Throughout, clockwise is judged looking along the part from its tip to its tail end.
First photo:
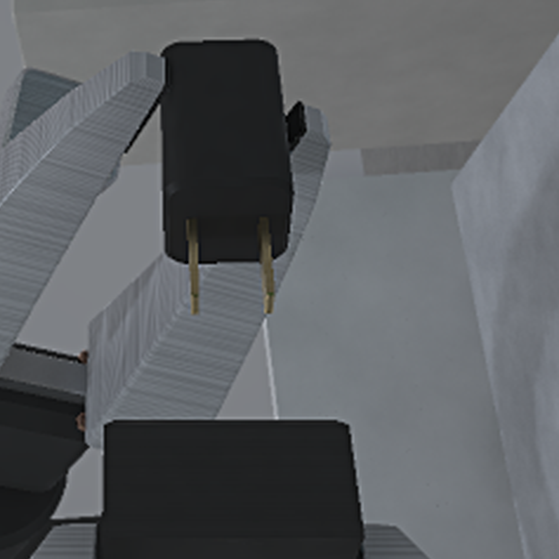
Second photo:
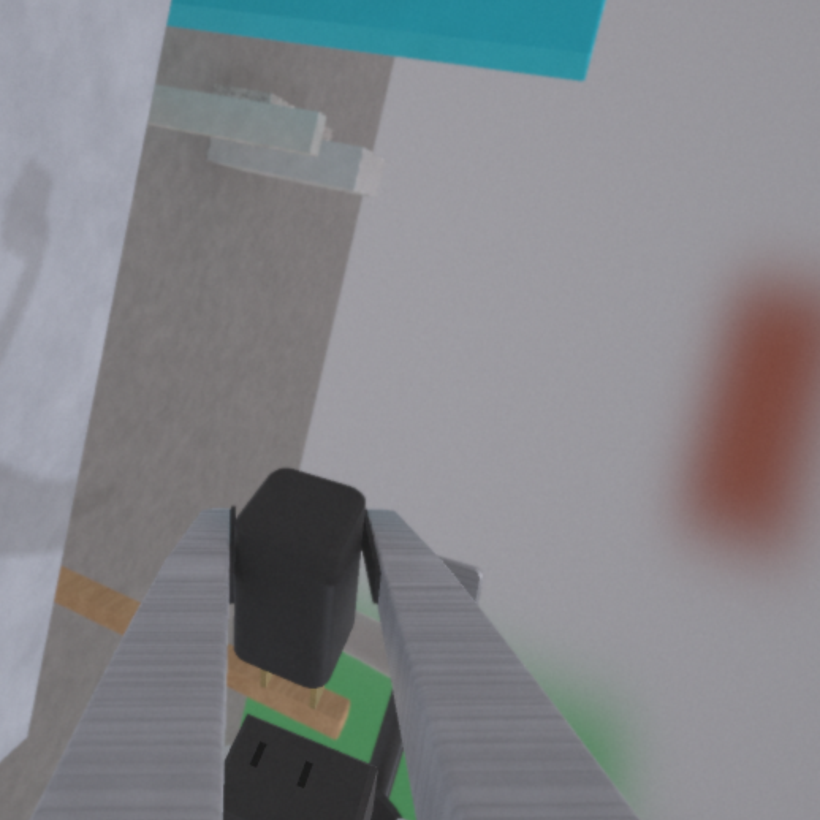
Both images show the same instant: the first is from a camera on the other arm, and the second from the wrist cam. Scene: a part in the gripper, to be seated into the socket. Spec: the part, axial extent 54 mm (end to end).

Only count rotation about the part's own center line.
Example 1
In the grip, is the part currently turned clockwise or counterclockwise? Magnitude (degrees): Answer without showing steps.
Counterclockwise, 26.4 degrees

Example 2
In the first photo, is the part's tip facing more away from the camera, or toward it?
Toward

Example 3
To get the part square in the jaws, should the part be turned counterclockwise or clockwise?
Clockwise
